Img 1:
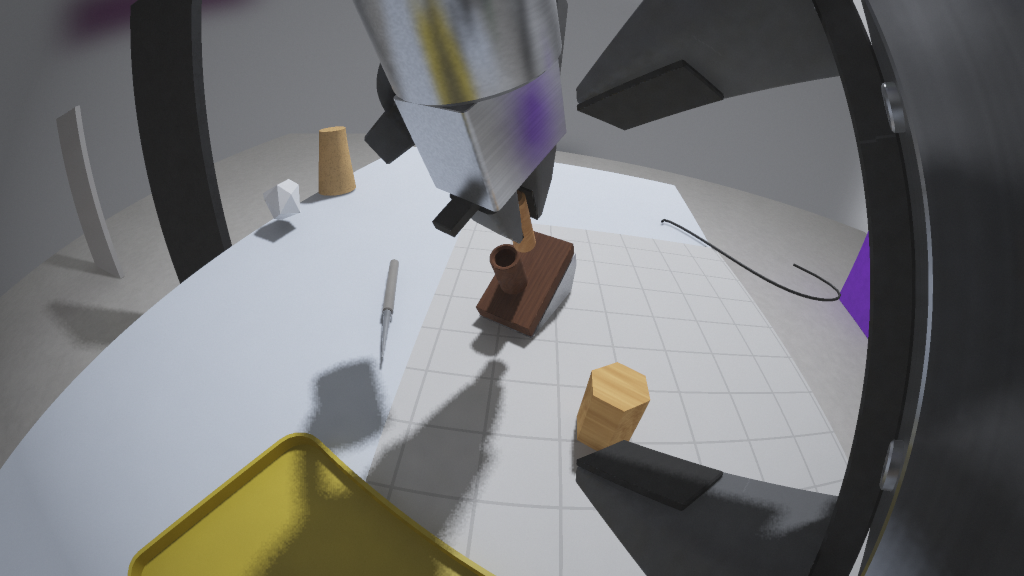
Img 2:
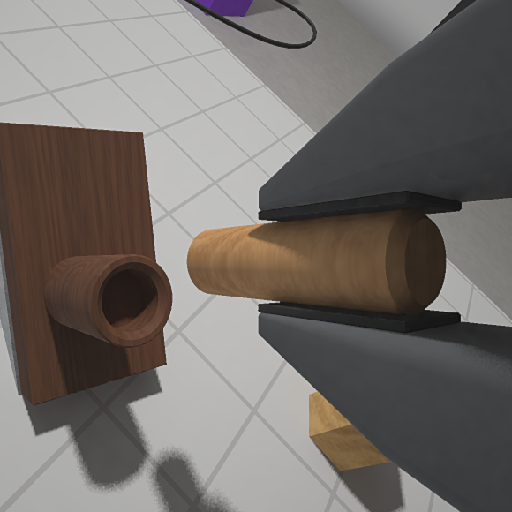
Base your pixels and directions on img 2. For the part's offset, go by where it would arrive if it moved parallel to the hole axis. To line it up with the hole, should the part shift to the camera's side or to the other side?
the camera's side
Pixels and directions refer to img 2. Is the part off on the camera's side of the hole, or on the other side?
the other side
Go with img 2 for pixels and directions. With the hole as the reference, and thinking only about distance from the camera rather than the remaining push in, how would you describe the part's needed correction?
Closer to the camera
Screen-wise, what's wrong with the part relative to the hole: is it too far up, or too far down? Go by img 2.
It's too far up on the screen.
